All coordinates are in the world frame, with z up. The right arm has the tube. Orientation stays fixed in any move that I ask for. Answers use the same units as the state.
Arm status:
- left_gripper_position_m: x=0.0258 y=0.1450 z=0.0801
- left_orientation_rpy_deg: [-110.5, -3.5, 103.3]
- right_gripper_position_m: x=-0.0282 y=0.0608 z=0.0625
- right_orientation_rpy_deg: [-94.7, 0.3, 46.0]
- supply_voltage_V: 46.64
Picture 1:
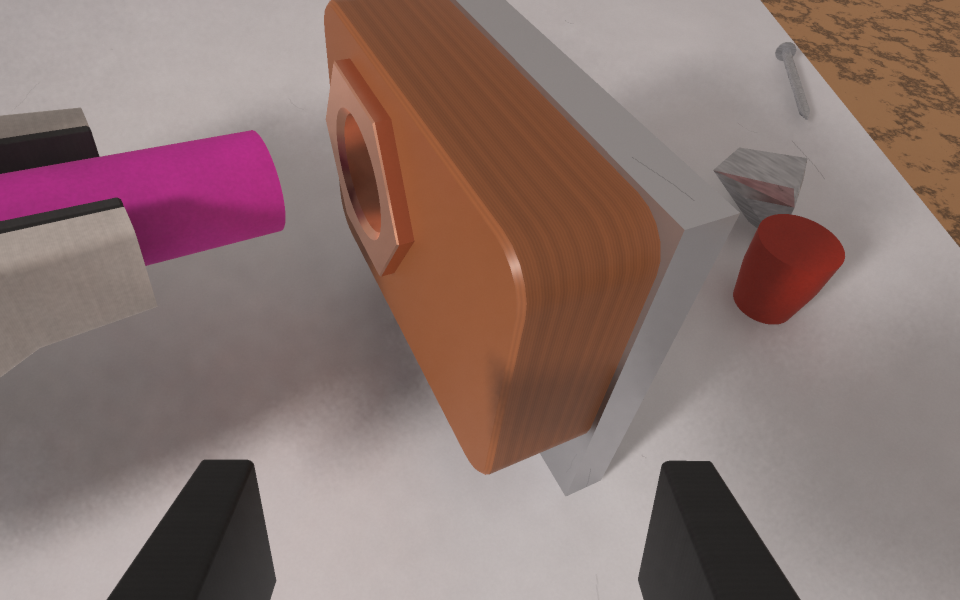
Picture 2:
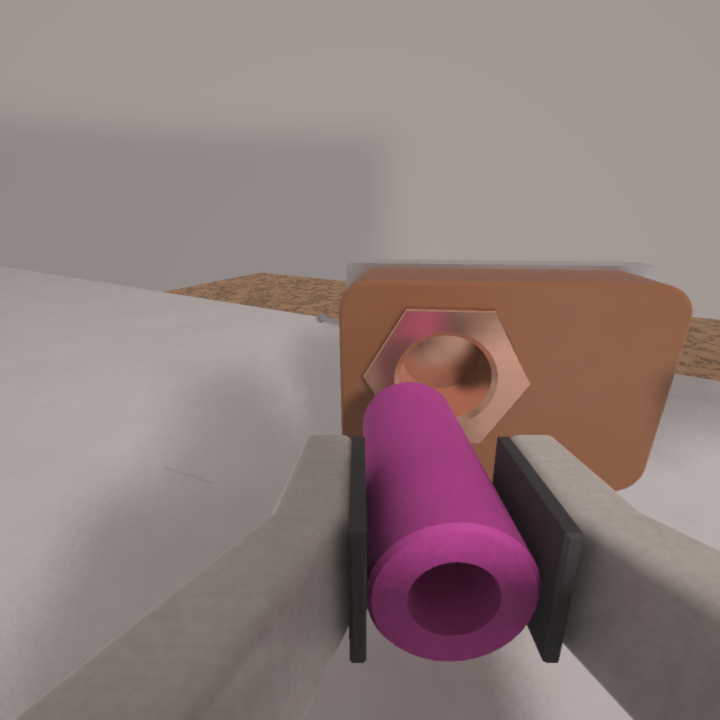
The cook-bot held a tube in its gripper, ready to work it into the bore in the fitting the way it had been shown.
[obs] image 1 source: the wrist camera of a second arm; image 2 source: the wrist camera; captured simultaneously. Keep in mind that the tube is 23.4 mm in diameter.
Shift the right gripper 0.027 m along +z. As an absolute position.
x=-0.0282 y=0.0608 z=0.0895
